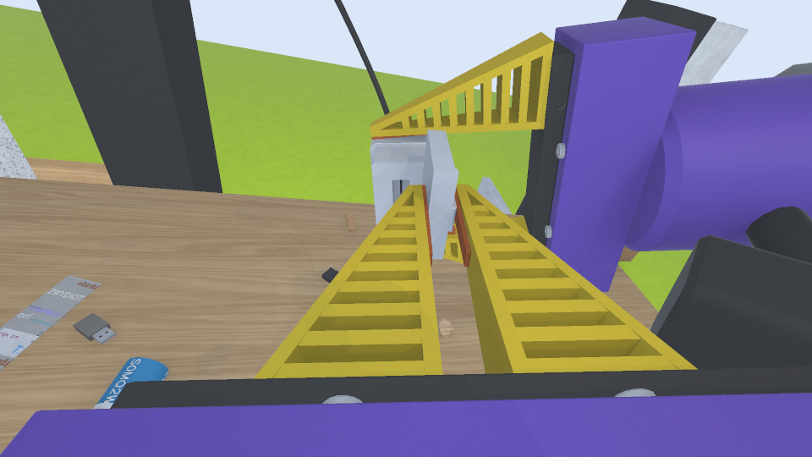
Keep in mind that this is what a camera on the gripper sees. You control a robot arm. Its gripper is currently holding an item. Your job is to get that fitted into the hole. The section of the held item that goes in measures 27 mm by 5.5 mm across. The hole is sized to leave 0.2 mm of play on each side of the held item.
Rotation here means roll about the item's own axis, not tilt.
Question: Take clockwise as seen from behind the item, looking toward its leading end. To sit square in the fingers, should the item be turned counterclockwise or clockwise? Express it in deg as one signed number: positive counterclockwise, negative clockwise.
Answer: +4
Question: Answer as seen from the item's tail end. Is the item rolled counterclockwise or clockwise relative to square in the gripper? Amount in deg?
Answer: clockwise, 4 degrees
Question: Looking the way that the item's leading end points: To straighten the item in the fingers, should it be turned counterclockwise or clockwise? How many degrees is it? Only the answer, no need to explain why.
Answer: counterclockwise, 4 degrees
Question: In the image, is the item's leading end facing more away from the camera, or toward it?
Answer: away
